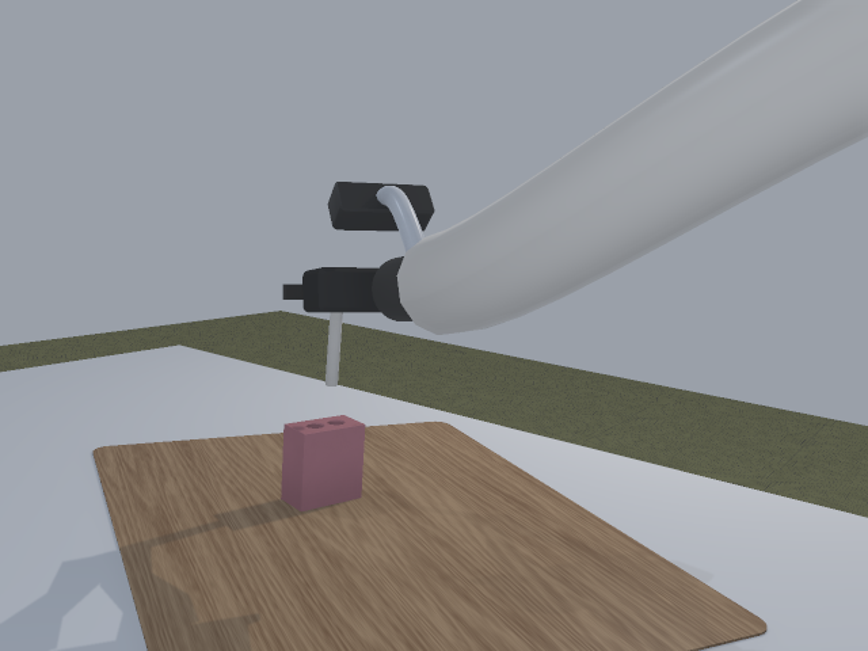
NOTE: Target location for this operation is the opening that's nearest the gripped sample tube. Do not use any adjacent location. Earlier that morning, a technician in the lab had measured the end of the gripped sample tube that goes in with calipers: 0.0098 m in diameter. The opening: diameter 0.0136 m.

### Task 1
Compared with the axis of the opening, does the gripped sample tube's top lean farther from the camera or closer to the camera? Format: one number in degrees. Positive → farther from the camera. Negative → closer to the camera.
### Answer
-2
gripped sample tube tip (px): [331, 385]
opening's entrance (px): [335, 422]
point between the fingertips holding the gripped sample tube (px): [336, 296]
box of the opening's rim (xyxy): [326, 419, 344, 424]
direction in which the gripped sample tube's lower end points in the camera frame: [-0.09, 0.98, 0.18]
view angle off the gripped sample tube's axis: 74°
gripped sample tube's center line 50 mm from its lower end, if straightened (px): [334, 322]
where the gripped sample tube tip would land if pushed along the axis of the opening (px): [329, 422]
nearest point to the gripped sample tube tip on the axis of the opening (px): [337, 384]
